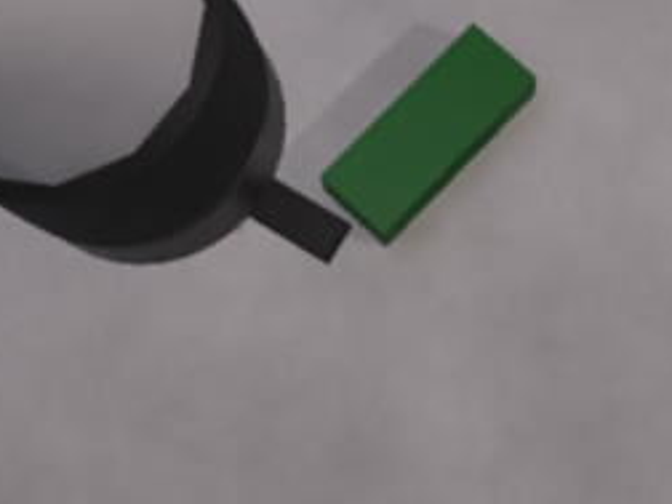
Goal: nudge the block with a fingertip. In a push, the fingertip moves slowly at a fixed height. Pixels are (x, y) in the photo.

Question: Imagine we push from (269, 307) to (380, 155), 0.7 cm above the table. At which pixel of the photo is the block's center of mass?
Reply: (430, 134)

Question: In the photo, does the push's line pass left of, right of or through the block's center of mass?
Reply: Left of it

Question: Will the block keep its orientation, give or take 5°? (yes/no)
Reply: no
